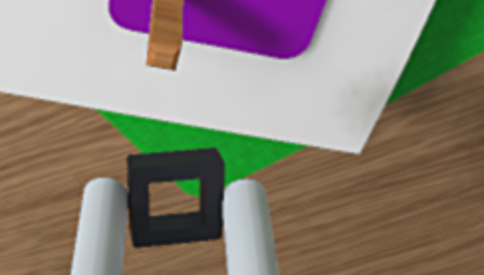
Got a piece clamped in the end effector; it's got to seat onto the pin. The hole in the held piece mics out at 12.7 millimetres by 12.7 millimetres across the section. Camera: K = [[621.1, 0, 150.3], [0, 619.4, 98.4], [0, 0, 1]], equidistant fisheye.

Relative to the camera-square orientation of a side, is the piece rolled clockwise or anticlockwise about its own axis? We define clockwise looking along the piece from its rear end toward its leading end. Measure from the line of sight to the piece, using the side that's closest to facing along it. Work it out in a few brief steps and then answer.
Across its leading end, its midline runs from (127, 194) to (216, 186)
Square to the camera, that would run from (129, 205) to (215, 175)
So it's rolled about 16° clockwise
So: Clockwise
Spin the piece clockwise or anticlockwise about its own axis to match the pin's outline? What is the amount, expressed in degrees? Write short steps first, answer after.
Across its leading end, its midline runs from (127, 194) to (216, 186)
Matched to the pin, that would run from (128, 187) to (215, 193)
So it's rolled about 11° anticlockwise
So: 11° clockwise
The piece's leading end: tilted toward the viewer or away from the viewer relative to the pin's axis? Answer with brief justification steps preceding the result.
Leading end at (172, 190)
10 mm back along its center line: (180, 213)
If it were straight, that would be at (171, 223)
The difference has a component of 8.5 px toward the viewer
At about 2.97 px/mm, that's 8.5 / 2.97 = 2.9 mm
Its rear end leans asin(2.9 / 10) = 17° that way, so its leading end points away from the viewer
So: Away
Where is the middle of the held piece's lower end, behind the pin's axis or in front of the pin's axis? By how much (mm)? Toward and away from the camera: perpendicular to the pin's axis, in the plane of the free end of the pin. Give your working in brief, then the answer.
Leading end at (172, 190), pin at (163, 59)
Gap along the axis ≈ 58.9 mm
Pushed straight on, it lands at (177, 48)
Its miss has a component of 11.8 px toward the viewer
Scale that way ≈ 2.69 px/mm
Offset = 11.8 / 2.69 = 4.4 mm
So: 4.4 mm in front
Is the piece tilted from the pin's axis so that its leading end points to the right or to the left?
Left
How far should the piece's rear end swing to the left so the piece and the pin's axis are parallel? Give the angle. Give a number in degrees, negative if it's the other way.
11
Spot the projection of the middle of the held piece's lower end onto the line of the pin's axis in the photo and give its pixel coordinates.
(153, 202)
